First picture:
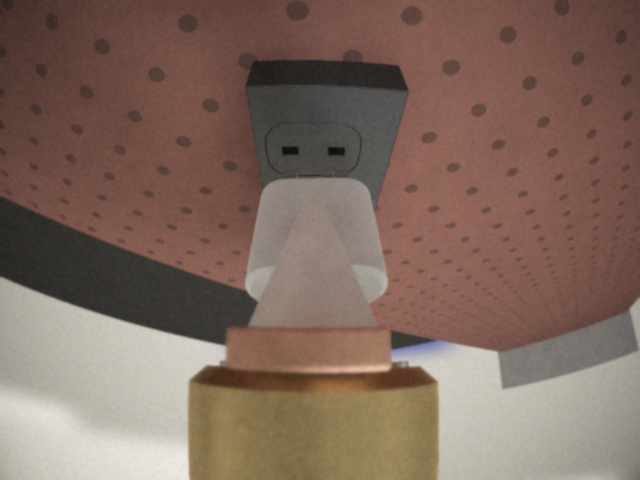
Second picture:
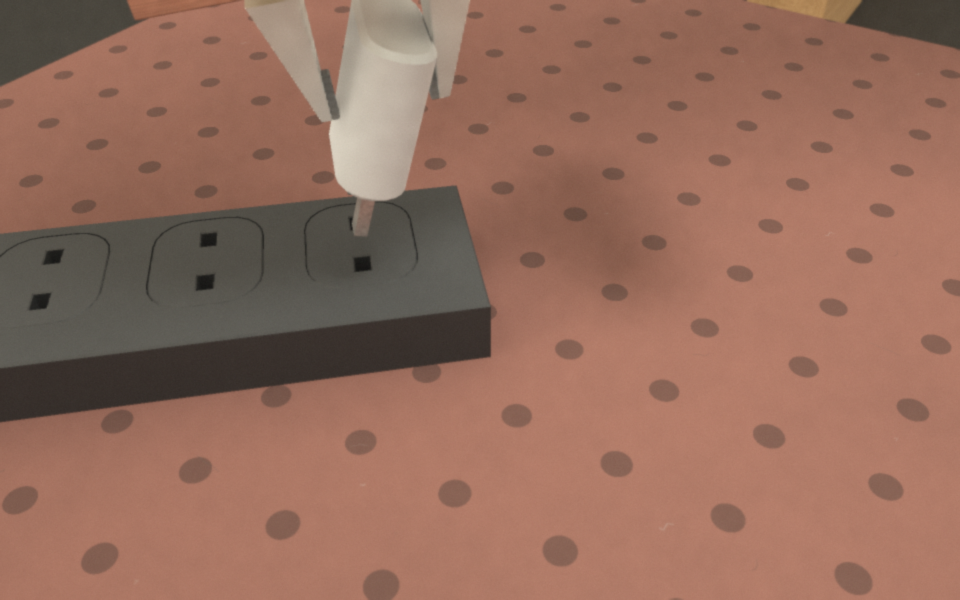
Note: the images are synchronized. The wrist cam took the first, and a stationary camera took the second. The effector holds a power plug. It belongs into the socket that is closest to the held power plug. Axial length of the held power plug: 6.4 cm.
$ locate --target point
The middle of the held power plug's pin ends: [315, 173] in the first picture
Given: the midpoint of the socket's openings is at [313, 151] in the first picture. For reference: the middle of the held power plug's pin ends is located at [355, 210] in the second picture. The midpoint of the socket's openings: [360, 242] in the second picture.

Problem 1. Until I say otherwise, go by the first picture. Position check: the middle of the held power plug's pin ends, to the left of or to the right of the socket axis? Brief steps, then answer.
Tip at [315, 173], socket at [313, 151]
Gap along the axis ≈ 13.8 mm
Pushed straight in, it lands at [315, 151]
Its miss has a component of 2.4 px to the right
Scale that way ≈ 2.11 px/mm
Offset = 2.4 / 2.11 = 1.1 mm
So: right

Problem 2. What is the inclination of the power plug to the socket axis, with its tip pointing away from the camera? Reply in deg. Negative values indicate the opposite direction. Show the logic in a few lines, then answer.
If it were straight, the power plug would be seen about 48° from end-on
It's seen about 33° from end-on
Its rear end leans 48 - 33 = 15° nearer to the camera, so its tip points further from the camera
So: 15
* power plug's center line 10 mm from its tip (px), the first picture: [315, 185]
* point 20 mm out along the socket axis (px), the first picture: [312, 183]
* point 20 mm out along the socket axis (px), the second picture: [353, 192]
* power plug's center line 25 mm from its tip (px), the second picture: [369, 142]
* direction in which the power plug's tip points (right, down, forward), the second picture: [-0.25, 0.75, 0.62]
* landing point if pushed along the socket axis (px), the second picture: [359, 244]

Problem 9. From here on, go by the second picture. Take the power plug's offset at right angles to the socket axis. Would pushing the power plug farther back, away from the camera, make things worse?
No

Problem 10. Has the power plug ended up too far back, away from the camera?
No
